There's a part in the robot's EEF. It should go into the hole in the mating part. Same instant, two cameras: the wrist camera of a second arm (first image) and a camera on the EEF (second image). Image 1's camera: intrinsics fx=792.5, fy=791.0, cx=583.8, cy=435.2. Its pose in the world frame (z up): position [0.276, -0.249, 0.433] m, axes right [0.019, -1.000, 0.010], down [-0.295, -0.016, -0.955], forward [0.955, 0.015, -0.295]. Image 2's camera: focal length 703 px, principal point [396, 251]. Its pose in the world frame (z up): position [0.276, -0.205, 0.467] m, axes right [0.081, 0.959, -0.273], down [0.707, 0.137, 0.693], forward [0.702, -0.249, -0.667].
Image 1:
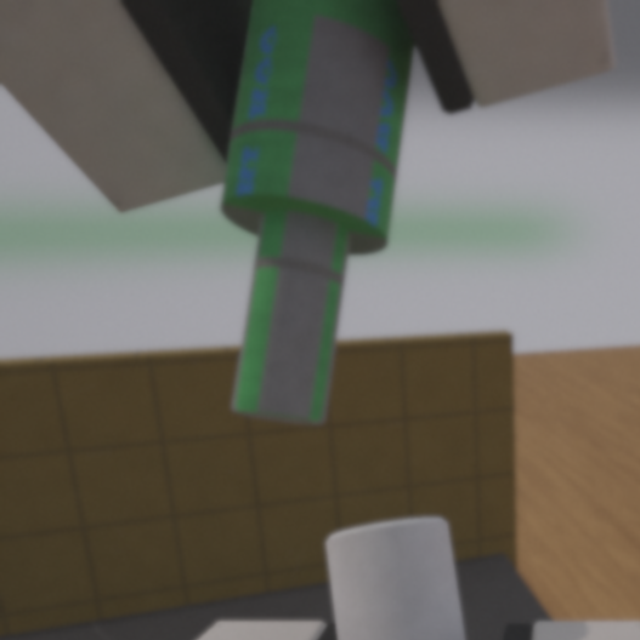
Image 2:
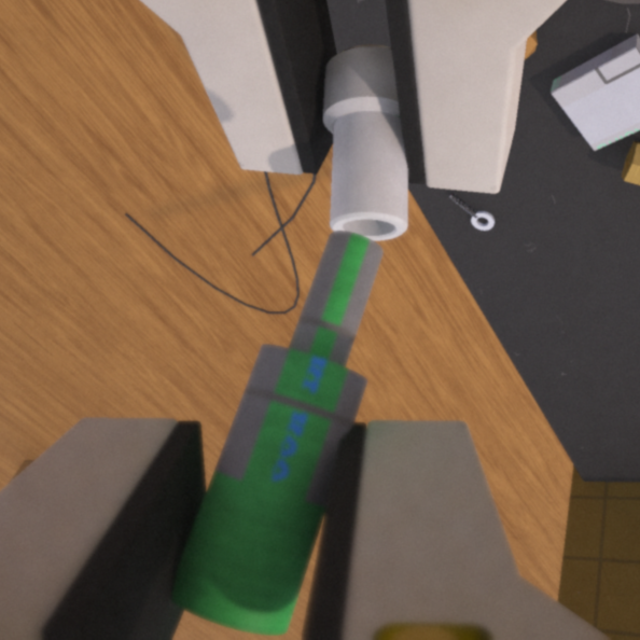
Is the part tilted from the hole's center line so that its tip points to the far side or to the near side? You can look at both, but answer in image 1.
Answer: Far side

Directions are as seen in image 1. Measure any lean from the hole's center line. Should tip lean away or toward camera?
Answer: toward

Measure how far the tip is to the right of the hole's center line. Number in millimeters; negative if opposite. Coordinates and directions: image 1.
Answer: -7

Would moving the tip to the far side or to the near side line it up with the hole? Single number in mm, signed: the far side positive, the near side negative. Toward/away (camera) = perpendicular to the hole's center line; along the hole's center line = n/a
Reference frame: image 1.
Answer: 14

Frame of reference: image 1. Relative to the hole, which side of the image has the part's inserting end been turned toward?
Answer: Left

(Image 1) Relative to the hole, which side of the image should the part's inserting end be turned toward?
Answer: Right

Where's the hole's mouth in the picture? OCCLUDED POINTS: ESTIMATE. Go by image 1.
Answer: [387, 528]

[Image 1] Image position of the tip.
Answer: [278, 417]

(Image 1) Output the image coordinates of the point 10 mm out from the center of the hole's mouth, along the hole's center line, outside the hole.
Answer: [371, 414]

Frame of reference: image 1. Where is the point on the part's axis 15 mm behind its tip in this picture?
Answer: [310, 204]

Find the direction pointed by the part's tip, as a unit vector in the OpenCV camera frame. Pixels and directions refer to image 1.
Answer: [-0.10, 0.99, -0.11]

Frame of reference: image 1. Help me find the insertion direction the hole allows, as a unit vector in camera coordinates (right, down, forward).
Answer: [0.18, 0.97, -0.18]

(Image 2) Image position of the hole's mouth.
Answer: [368, 229]

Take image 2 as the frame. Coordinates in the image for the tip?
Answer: [357, 242]

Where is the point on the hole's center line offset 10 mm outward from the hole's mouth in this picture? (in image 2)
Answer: [366, 305]

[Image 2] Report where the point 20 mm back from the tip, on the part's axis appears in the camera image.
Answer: [291, 430]

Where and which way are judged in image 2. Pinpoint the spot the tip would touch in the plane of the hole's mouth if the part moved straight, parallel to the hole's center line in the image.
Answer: [358, 181]

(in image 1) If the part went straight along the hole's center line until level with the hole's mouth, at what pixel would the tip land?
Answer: [290, 520]
